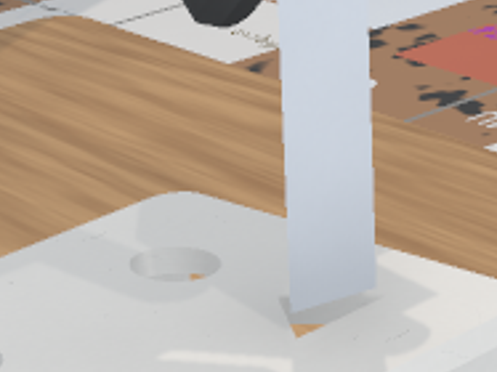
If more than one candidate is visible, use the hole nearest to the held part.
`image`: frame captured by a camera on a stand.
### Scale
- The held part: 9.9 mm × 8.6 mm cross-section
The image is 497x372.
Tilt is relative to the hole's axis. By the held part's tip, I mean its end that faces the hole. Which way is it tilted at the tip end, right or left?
left
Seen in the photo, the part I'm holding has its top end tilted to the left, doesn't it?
No
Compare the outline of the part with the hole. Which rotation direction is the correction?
Counterclockwise
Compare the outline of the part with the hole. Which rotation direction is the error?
Clockwise
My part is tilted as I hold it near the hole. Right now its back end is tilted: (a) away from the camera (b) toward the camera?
b
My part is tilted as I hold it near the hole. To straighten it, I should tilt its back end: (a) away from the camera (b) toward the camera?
a
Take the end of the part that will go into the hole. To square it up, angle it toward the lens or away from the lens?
Toward the lens
